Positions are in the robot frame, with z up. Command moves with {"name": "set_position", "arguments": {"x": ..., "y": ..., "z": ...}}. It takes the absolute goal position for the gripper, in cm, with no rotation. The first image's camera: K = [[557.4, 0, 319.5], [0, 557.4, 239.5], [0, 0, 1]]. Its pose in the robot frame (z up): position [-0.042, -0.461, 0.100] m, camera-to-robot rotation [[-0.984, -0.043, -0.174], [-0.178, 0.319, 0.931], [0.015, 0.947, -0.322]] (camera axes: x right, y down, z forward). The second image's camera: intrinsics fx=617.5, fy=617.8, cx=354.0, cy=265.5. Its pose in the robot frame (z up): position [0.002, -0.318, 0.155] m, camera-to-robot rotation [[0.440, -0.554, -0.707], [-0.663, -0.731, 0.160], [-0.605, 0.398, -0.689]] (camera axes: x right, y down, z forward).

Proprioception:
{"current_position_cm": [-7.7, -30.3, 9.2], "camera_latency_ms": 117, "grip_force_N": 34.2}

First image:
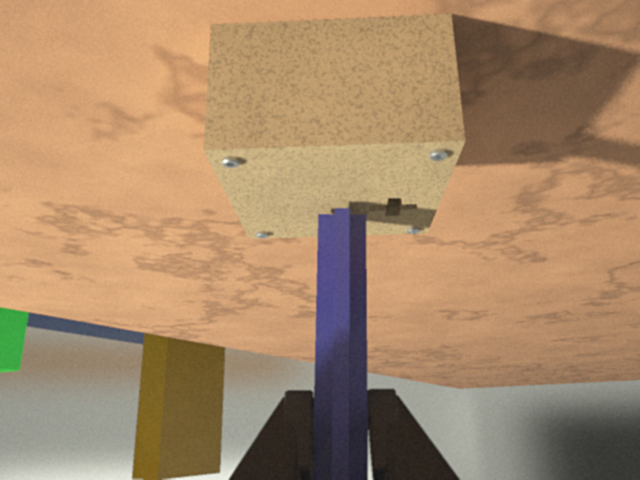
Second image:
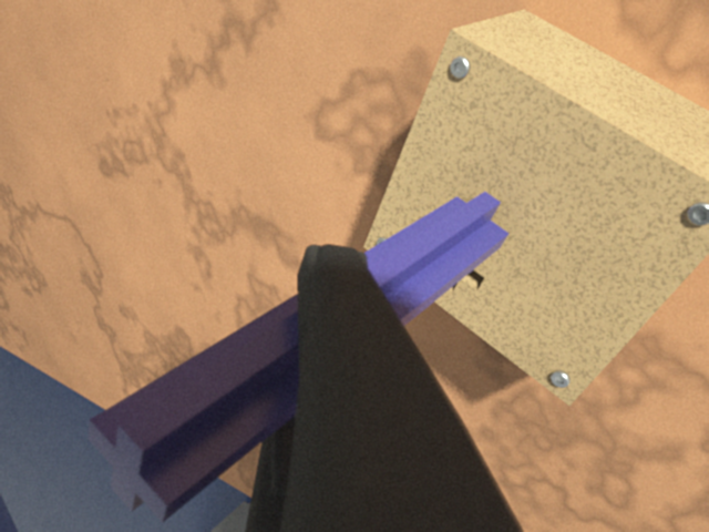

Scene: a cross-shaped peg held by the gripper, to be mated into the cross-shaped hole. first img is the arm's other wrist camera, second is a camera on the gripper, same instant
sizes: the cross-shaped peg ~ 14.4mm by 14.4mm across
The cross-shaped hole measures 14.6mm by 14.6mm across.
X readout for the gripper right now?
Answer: -7.7
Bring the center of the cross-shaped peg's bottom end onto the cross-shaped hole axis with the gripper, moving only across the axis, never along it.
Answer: {"name": "set_position", "arguments": {"x": -9.2, "y": -30.6, "z": 9.2}}
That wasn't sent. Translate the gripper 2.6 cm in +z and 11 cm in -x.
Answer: {"name": "set_position", "arguments": {"x": -18.7, "y": -30.3, "z": 11.8}}
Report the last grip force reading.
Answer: 34.2 N
